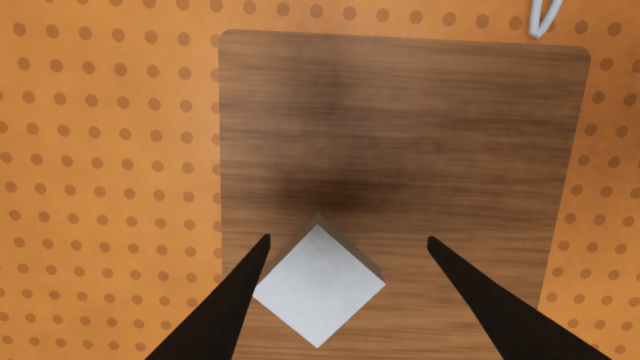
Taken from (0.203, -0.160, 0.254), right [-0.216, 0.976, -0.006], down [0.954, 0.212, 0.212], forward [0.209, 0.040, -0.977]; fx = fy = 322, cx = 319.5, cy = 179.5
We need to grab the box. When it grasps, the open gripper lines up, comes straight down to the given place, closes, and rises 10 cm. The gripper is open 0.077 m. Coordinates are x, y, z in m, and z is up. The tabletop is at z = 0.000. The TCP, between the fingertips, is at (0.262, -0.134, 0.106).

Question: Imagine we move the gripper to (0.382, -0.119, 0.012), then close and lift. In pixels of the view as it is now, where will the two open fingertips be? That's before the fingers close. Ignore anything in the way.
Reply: (278, 329) and (368, 330)

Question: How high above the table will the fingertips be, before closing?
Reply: 0.012 m

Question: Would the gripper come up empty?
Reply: Yes.
